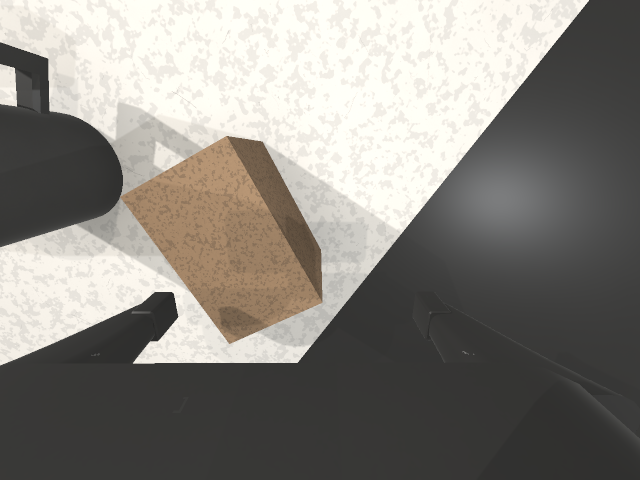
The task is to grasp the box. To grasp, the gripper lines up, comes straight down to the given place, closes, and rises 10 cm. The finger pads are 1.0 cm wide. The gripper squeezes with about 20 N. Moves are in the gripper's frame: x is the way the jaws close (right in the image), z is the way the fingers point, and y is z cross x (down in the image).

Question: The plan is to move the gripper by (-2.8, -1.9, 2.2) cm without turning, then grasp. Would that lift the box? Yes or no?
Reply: Yes

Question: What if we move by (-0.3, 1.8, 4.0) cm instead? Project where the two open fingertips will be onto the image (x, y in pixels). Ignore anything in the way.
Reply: (210, 294) and (382, 294)

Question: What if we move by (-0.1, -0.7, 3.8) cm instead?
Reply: (206, 257) and (389, 257)
